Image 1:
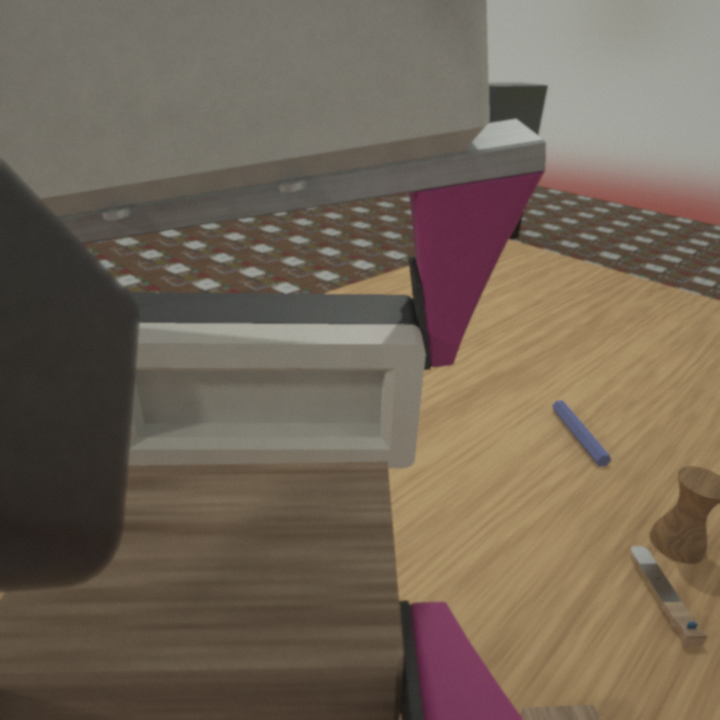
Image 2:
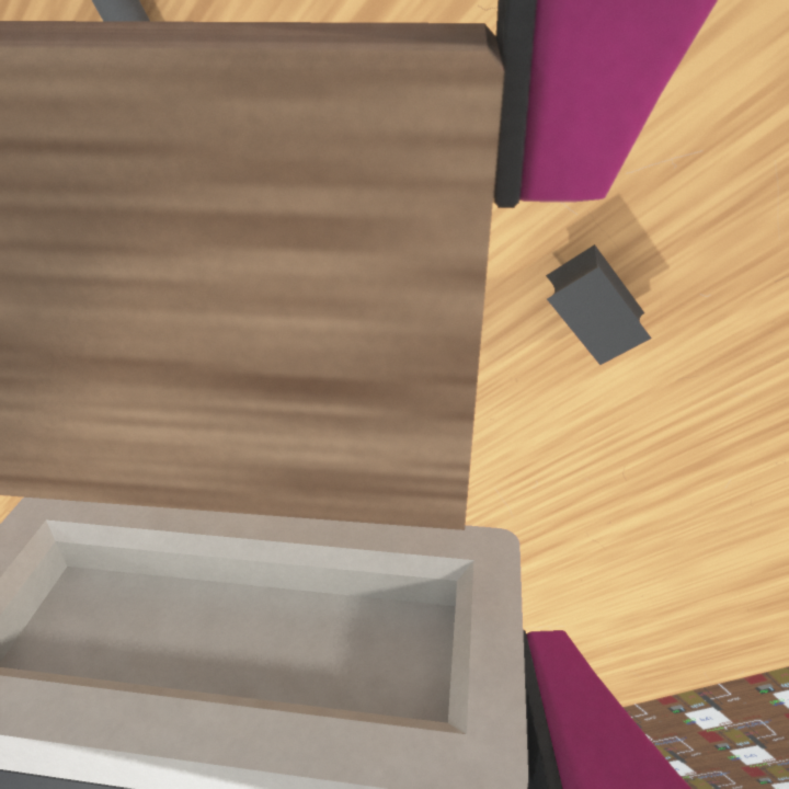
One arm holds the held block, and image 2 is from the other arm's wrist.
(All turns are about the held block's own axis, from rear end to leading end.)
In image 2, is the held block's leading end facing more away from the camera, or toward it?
Away
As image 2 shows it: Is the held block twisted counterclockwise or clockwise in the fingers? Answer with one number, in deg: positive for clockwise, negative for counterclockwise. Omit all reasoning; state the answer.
0
